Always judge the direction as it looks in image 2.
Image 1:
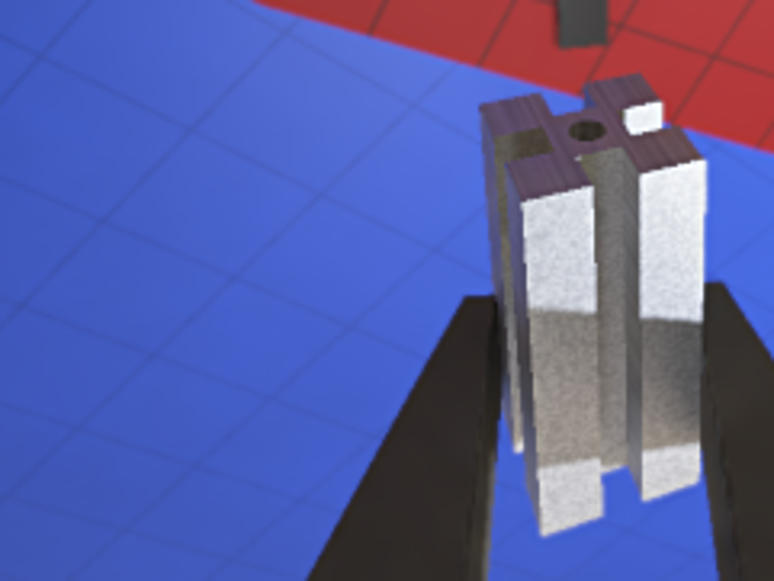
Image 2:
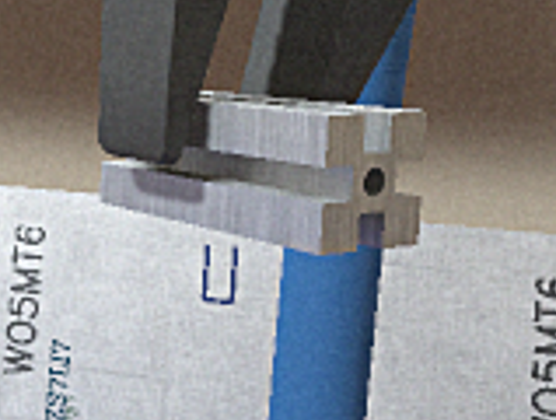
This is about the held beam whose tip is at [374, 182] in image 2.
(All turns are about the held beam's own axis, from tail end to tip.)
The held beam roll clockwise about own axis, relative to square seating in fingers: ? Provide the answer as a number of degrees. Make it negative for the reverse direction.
-17
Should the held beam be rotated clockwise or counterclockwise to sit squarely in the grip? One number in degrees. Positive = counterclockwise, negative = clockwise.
-17
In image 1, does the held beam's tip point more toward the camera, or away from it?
toward
